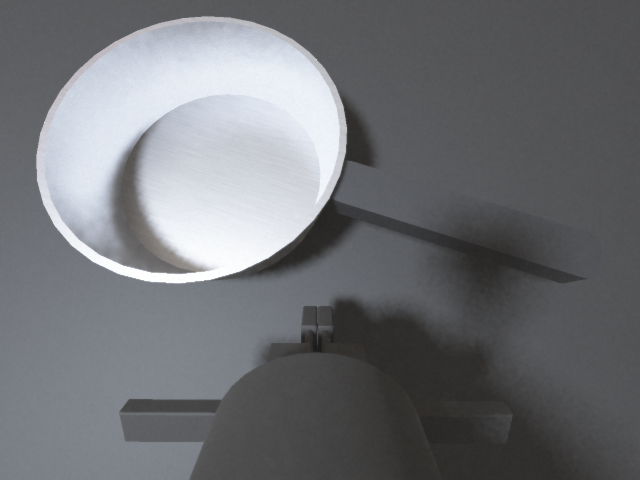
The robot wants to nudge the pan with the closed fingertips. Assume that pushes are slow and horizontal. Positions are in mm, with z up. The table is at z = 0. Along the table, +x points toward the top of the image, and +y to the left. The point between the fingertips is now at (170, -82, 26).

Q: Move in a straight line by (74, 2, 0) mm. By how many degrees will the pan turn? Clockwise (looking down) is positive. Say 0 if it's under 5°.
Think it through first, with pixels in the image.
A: The push goes from (317, 331) to (313, 186).
In the image, it goes mostly up.
The center of mass is at (229, 168). Projected to the push's height, it's at (224, 160).
The push's line passes right of the center of mass.
Pushing up, right of the center of mass, turns it counterclockwise.
Answer: -21

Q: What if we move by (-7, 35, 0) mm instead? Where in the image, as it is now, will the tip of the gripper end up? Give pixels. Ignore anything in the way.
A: (239, 347)

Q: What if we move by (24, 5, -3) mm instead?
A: (306, 281)
